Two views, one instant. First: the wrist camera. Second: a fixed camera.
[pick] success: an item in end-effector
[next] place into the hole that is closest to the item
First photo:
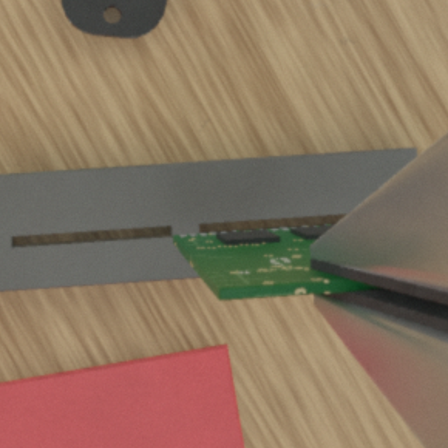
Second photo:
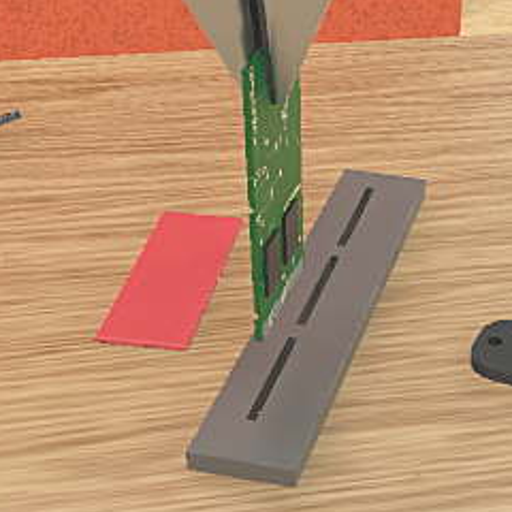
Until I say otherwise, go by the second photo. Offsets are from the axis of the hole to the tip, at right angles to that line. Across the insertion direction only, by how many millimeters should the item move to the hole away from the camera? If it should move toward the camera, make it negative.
-7.2 mm
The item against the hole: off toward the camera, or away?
away
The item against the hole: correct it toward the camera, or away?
toward the camera
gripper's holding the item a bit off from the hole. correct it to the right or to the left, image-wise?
to the left
